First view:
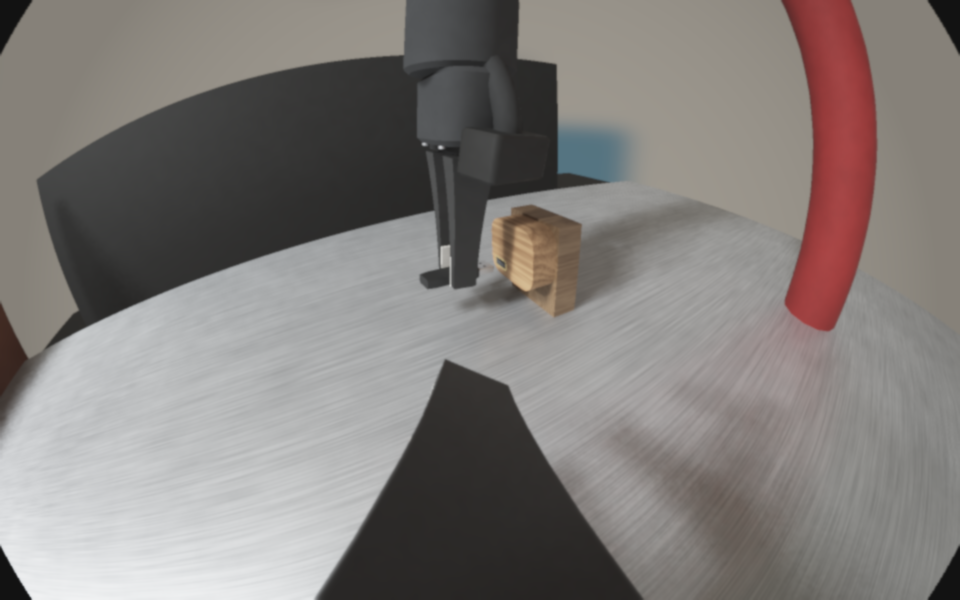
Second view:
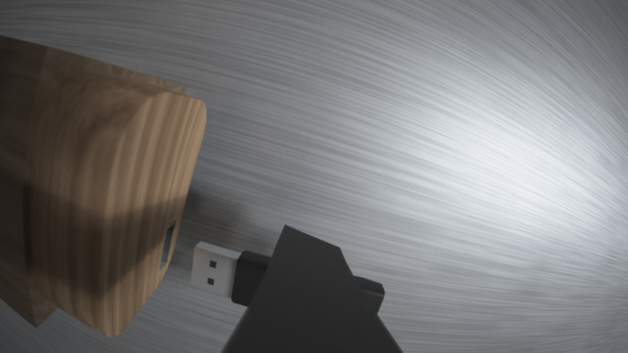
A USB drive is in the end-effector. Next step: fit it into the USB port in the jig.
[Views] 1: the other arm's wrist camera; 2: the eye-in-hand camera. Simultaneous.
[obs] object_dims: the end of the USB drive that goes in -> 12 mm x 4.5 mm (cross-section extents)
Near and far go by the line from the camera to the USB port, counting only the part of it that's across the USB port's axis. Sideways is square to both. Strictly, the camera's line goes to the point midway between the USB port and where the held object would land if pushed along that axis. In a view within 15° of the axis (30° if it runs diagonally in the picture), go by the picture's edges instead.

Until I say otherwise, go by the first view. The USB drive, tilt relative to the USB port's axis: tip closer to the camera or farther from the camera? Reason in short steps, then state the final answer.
If it were straight, the USB drive would be seen about 65° from end-on
It's seen about 57° from end-on
Its back end leans 65 - 57 = 8° closer to the camera, so its tip points farther from the camera
=> Farther
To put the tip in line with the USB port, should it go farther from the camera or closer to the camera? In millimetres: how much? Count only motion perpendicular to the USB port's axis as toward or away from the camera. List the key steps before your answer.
The first view: tip at (488, 266), USB port at (500, 262)
The second view: tip at (195, 263), USB port at (166, 247)
Let g be the gap along the axis, d the offset away from the first view's camera, and s the offset downward in the first view
s ≈ 0.1 mm
In the first view it looks 8.6 mm out along the axis: 0.89 g + 0.45 d = 8.6
In the second view it looks 1.1 mm across the axis (down is positive): 0.51 d - 0.86 s = 1.1
Solving: g = 8.5 mm, d = 2.3 mm
=> Closer, 2.3 mm
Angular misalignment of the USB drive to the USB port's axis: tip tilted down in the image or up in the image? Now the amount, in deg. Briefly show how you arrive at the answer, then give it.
Tip at (488, 266)
30 mm back along its center line: (451, 275)
If it were straight, that would be at (449, 276)
The difference has a component of 1.0 px up in the image
At about 1.52 px/mm, that's 1.0 / 1.52 = 0.7 mm
Its back end leans asin(0.7 / 30) = 1° that way, so its tip points down in the image
=> Down, 1°
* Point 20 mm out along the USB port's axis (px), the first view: (475, 269)
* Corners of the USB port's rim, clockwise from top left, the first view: (496, 256), (505, 262), (505, 269), (496, 263)
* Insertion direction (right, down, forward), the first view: [0.89, -0.27, 0.37]
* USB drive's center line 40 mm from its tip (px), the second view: (341, 300)
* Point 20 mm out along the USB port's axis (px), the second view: (236, 274)
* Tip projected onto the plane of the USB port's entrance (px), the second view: (167, 251)
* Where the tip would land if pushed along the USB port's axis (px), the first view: (499, 263)
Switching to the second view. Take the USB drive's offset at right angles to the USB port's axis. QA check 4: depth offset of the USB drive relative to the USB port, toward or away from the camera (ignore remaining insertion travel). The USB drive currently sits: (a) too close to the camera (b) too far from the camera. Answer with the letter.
b
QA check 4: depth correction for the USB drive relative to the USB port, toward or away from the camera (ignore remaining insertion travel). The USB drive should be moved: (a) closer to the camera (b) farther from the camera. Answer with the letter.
a
